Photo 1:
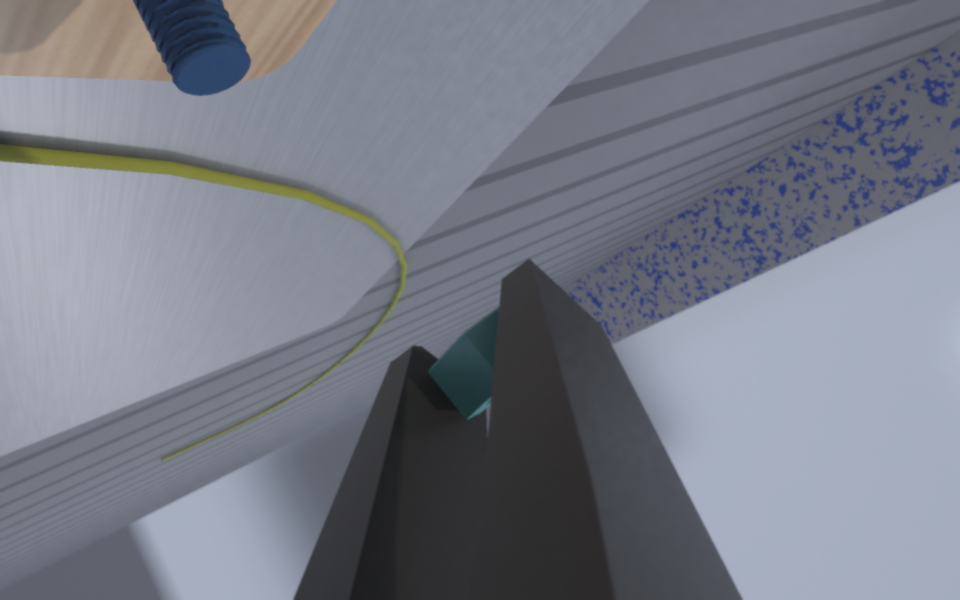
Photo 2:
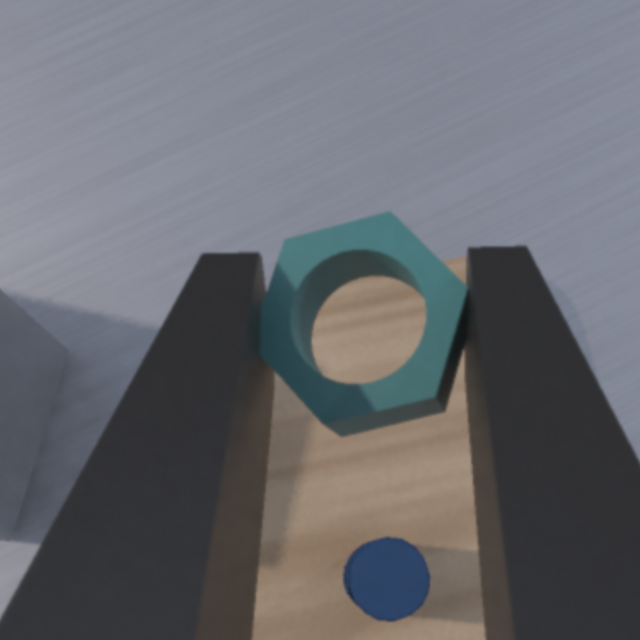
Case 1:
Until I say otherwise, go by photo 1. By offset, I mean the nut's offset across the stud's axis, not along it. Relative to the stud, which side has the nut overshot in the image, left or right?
Right

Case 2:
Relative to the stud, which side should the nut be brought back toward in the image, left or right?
Left

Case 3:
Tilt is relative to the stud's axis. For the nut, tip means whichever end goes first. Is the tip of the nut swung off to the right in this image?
No.

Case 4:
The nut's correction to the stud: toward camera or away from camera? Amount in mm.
Toward camera, 12.6 mm.

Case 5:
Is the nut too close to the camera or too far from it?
Too far

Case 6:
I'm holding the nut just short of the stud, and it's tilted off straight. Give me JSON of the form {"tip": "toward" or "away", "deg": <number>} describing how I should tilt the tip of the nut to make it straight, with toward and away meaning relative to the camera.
{"tip": "toward", "deg": 5.6}

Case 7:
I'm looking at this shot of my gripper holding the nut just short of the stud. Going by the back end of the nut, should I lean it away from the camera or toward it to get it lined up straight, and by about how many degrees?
Away from the camera, 5.6°

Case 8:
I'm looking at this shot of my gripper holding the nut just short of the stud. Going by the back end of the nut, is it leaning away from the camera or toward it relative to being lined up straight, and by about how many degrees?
Toward the camera, 5.6°
